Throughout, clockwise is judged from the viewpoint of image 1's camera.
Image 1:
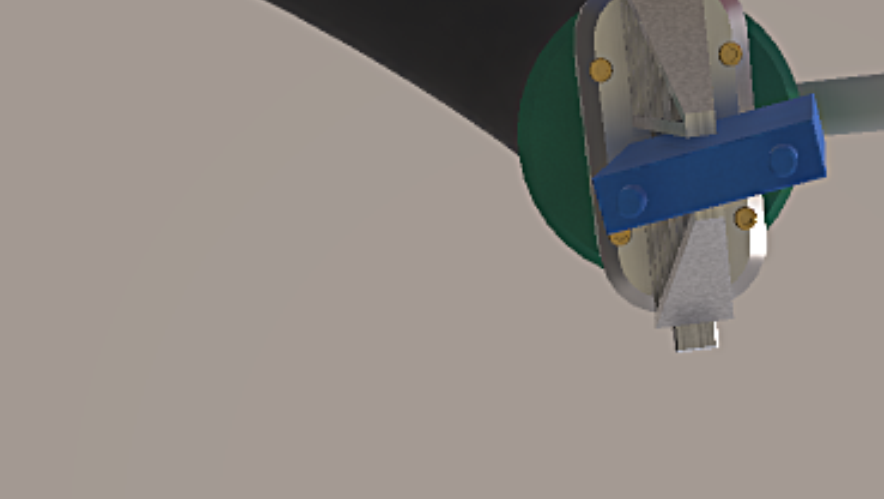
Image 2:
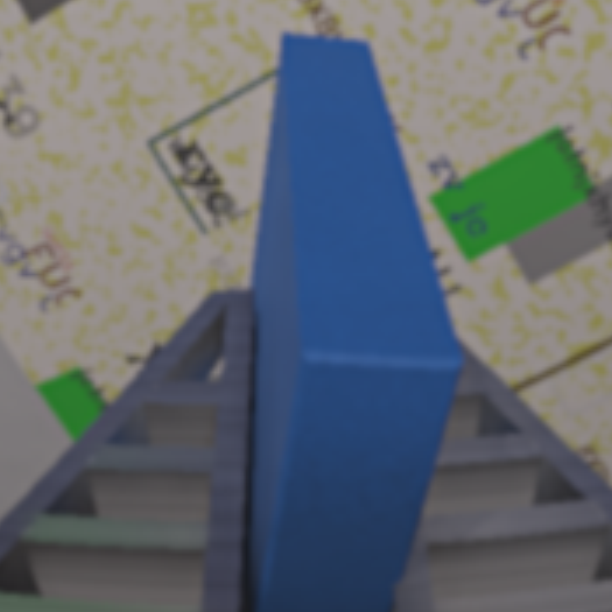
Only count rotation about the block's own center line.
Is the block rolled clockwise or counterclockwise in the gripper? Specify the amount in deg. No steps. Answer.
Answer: 9° counterclockwise
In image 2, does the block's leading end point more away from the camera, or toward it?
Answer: Away
